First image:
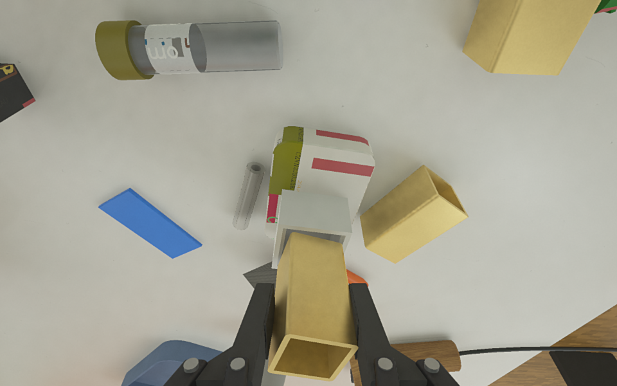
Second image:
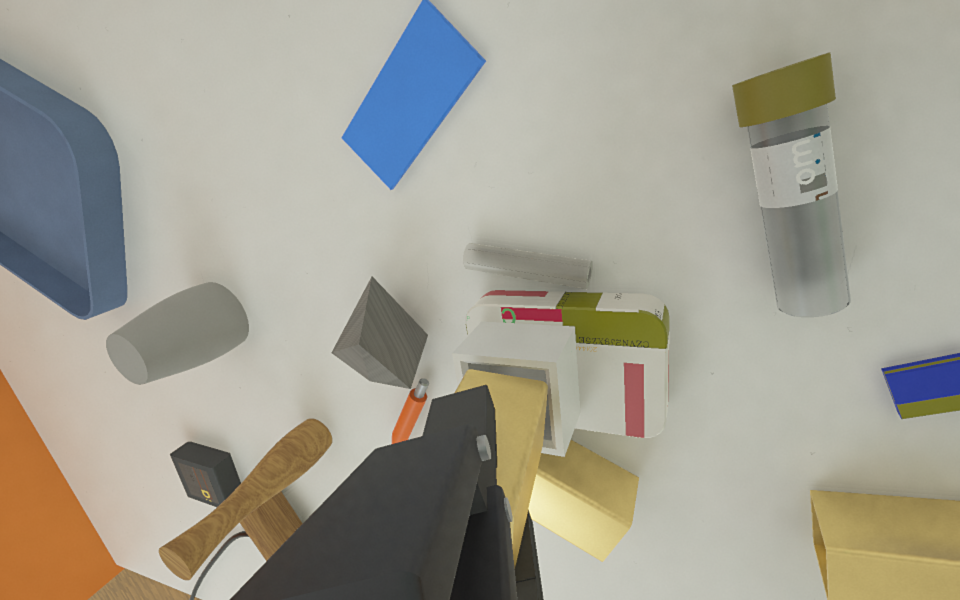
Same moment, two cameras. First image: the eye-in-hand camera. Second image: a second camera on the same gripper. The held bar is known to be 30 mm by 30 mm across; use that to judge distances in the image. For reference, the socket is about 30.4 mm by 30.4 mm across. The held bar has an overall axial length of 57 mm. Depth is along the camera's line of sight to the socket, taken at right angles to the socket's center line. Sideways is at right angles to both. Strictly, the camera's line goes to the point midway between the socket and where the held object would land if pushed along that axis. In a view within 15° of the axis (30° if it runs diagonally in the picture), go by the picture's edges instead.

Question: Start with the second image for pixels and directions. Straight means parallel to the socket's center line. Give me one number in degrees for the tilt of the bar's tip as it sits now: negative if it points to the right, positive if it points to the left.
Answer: +6°
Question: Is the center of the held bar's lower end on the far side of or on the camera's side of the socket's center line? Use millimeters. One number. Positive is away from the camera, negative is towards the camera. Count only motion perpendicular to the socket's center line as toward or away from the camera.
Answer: 0
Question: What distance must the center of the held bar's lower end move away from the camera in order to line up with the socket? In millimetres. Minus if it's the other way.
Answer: 0
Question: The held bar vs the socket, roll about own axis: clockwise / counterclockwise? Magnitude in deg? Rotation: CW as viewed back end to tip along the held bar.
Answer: Clockwise, 9°
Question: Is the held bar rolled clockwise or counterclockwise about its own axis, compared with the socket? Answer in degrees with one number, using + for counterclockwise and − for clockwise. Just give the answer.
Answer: -9
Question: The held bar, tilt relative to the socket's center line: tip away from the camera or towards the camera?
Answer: Away
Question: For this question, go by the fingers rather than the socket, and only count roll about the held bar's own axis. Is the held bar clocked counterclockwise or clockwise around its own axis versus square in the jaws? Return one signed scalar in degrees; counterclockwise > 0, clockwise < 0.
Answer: -19
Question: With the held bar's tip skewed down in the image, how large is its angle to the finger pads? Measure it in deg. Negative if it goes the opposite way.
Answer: -1
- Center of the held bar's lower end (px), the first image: (309, 256)
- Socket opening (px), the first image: (309, 251)
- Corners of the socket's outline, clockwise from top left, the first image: (286, 231), (341, 237), (329, 269), (280, 264)
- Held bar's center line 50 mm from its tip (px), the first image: (311, 342)
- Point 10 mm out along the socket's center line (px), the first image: (309, 266)
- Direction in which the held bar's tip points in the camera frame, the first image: [-0.02, -0.55, 0.84]
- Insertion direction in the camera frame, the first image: [0.00, -0.65, 0.76]
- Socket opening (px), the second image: (507, 404)
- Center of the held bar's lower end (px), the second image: (504, 409)
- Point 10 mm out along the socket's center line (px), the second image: (498, 420)
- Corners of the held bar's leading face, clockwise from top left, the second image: (465, 368), (548, 381), (542, 450), (465, 434)
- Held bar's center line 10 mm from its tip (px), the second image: (498, 426)
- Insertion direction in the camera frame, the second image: [0.39, -0.38, 0.84]
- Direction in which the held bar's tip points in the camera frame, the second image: [0.26, -0.38, 0.89]
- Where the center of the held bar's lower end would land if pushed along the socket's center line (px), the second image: (507, 404)
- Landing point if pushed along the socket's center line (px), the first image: (309, 251)
